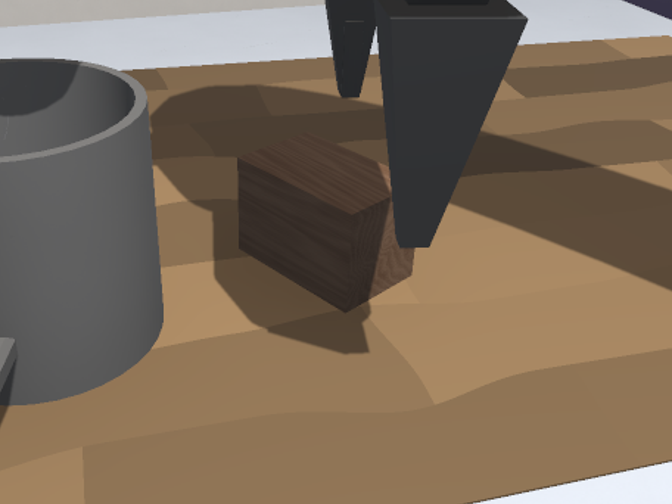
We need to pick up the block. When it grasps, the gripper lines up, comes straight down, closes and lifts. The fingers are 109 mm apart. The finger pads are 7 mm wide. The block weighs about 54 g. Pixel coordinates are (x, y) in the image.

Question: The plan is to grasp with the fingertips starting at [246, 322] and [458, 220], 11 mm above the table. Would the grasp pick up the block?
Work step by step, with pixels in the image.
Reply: Way in: clear.
The fingers overlap it by 30 mm from their tips.
Width at the pads: 36 mm
Once gripped, the pads press on it head-on.
Weight: about 54 g
Center of mass: [325, 217], 23 mm horizontally from the middle of where it's gripped
The pads can hold that.
Answer: Yes
